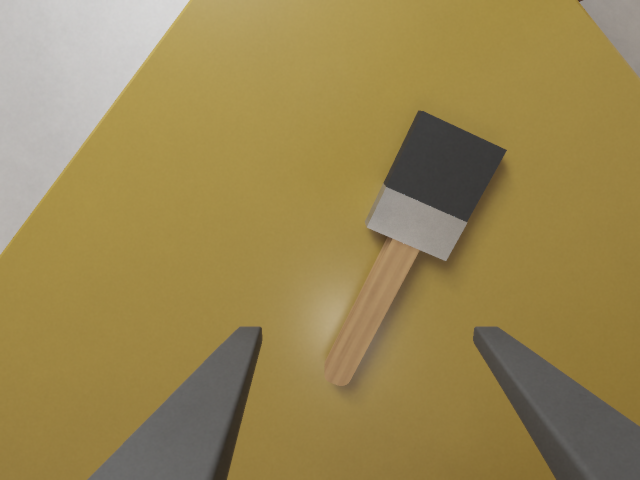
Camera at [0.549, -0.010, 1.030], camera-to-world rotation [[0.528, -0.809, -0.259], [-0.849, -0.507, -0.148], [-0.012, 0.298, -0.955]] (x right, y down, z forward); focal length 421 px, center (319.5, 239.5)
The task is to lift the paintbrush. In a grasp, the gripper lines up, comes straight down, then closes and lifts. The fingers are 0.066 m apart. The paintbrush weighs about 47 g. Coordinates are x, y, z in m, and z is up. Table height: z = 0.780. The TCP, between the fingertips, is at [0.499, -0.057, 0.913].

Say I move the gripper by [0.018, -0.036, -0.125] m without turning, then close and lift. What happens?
It's held firmly, and lifts cleanly.

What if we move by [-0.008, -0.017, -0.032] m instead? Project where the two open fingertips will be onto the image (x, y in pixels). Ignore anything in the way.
[300, 327] and [467, 327]

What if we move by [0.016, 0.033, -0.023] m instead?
[209, 219] and [402, 219]
